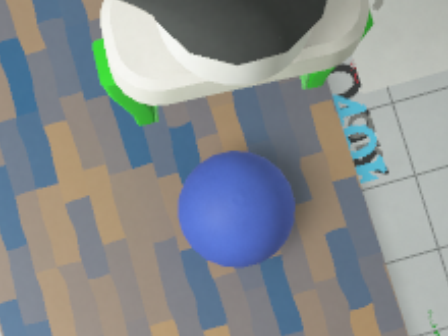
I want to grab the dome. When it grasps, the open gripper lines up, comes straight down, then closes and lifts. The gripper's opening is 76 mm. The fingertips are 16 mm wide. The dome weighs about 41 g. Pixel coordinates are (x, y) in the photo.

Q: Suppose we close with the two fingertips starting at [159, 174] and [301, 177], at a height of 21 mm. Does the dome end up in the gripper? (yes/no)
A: no
